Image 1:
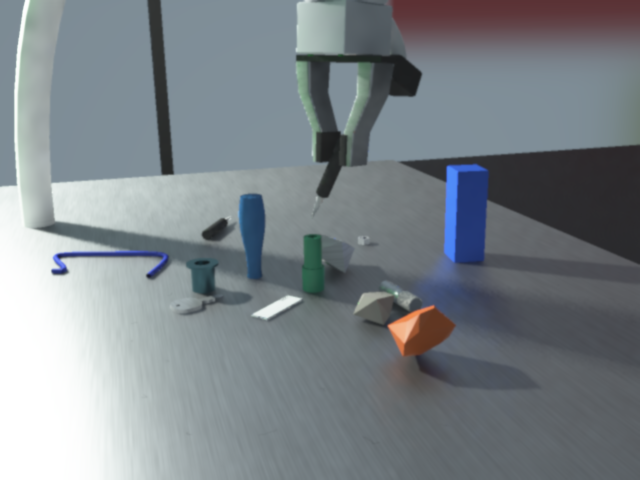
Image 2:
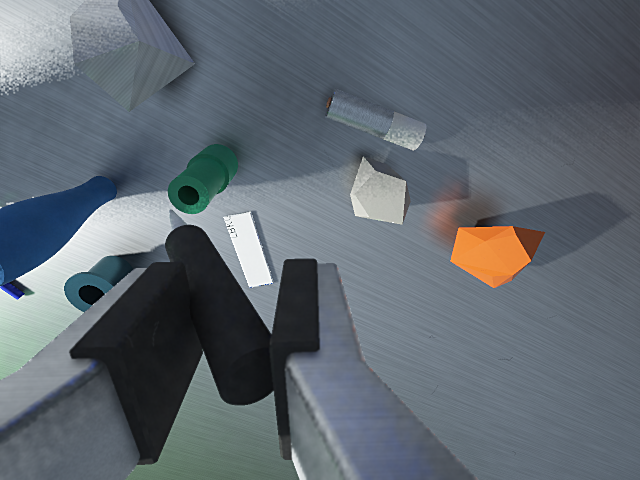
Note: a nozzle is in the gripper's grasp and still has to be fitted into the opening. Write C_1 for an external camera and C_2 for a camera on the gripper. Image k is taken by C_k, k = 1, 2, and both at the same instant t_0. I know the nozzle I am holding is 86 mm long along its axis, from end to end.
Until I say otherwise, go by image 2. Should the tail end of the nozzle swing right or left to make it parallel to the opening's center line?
Left

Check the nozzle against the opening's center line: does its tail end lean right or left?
Right
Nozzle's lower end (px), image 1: (311, 218)
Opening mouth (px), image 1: (312, 236)
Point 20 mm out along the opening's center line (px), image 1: (312, 215)
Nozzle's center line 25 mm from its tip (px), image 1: (320, 197)
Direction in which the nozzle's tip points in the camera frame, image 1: [-0.34, 0.75, 0.57]
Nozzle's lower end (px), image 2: (171, 211)
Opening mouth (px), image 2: (188, 195)
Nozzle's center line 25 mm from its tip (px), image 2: (184, 238)
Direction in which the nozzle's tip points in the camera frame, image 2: [-0.52, -0.41, 0.76]
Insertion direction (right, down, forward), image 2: [-0.02, -0.47, 0.88]
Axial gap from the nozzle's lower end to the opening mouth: 17 mm
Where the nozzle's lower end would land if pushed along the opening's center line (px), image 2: (186, 195)
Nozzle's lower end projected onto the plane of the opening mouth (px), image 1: (312, 236)

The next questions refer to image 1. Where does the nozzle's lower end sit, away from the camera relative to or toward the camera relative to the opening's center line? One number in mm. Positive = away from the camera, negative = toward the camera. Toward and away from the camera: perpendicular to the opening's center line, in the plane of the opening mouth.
1
